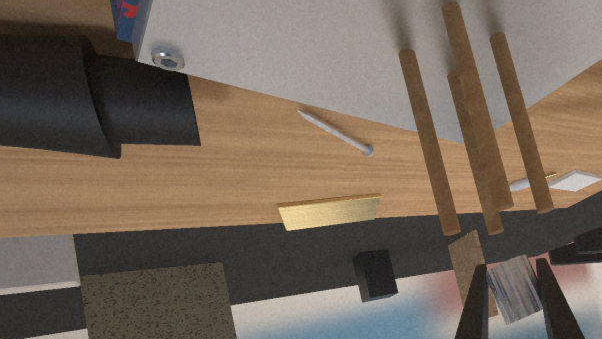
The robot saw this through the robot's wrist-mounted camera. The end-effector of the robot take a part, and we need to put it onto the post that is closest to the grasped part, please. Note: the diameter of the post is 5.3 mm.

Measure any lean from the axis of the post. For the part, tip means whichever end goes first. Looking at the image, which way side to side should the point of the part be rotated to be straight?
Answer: Right
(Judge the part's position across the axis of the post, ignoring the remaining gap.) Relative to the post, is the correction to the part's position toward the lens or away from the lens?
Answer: Away from the lens
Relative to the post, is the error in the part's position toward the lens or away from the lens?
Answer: Toward the lens
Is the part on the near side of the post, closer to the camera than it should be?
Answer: Yes
